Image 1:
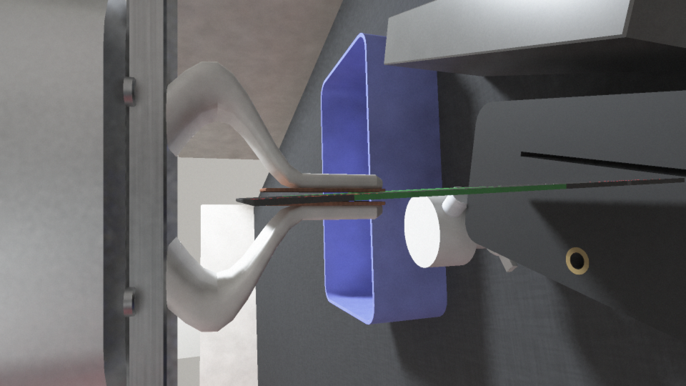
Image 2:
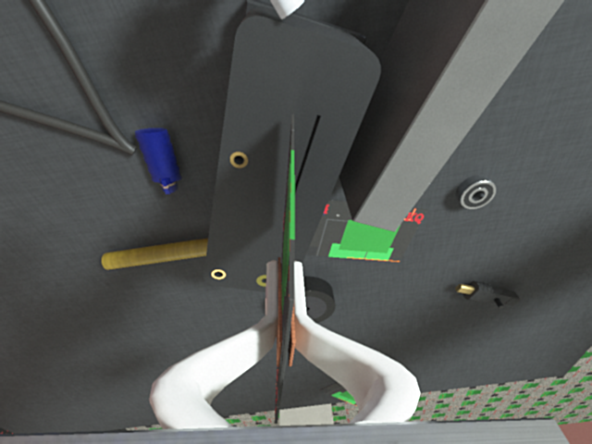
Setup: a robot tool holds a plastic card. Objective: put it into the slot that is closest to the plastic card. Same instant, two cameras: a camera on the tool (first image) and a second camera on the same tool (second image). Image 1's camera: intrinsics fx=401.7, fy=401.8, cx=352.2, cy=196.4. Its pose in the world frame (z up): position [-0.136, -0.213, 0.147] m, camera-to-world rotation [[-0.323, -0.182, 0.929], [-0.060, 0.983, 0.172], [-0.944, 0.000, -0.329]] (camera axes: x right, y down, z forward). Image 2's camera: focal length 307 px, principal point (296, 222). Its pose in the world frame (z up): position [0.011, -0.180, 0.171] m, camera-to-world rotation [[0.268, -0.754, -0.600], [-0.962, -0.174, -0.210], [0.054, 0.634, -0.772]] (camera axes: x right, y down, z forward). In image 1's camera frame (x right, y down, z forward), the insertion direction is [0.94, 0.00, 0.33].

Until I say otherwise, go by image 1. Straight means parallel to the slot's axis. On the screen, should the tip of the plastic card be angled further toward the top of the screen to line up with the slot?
No
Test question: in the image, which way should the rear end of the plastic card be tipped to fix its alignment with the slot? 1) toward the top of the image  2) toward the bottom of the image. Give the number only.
1
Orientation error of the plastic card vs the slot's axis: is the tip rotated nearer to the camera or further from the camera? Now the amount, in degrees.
0.4 degrees nearer
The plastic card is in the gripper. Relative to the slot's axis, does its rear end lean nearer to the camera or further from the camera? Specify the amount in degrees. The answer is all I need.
0.4 degrees further
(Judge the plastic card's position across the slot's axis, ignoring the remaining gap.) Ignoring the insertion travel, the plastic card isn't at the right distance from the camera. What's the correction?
Bring it closer to the camera.
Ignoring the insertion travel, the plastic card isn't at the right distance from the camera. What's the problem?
It's too far from the camera.
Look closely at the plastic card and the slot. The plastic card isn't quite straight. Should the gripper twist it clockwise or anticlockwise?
clockwise
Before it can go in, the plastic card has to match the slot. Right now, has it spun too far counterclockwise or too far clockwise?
counterclockwise
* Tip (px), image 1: (573, 184)
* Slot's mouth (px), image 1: (593, 162)
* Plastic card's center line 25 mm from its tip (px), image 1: (496, 188)
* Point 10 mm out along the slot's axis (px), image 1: (564, 161)
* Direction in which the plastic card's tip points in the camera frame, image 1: [0.95, -0.05, 0.32]
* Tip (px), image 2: (288, 176)
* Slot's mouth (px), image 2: (300, 173)
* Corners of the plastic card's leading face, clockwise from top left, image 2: (291, 117), (293, 117), (285, 222), (283, 221)
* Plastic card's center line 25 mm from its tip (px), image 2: (286, 210)
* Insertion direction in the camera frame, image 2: [-0.05, -0.63, 0.77]
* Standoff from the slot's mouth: 5 mm
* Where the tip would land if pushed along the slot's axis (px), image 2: (287, 170)
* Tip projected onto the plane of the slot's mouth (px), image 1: (588, 184)
